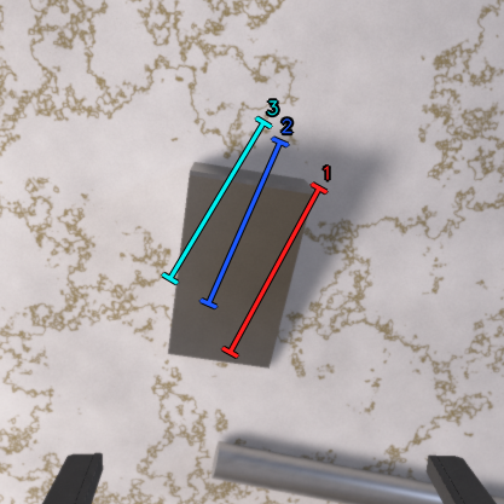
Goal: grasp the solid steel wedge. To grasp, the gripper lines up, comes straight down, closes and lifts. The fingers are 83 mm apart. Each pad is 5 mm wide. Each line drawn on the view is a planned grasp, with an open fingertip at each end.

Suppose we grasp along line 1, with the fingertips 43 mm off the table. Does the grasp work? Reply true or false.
false
